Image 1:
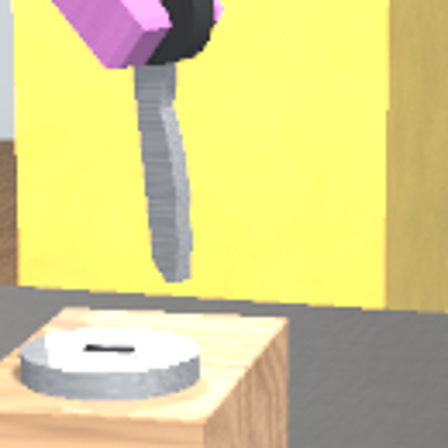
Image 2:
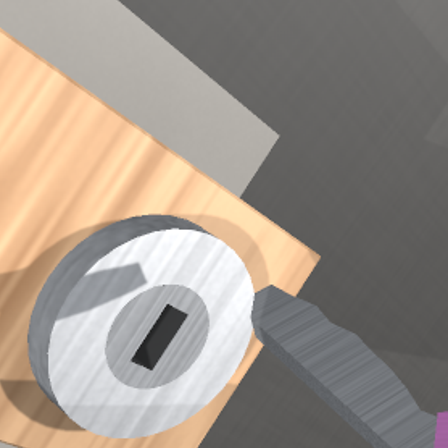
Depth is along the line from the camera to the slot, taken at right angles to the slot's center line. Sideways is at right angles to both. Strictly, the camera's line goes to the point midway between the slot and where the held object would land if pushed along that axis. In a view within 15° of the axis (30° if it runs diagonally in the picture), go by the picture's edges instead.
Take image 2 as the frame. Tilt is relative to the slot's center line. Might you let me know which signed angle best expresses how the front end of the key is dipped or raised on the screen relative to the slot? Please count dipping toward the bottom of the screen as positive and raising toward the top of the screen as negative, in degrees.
-6°
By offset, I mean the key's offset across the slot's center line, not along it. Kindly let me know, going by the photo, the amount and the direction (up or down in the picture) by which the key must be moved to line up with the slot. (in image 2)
Down, 10.2 mm
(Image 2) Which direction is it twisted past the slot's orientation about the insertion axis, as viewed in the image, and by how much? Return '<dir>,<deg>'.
clockwise,34
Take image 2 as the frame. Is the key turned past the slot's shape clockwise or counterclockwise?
clockwise
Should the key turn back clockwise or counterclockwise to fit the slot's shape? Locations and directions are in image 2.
counterclockwise
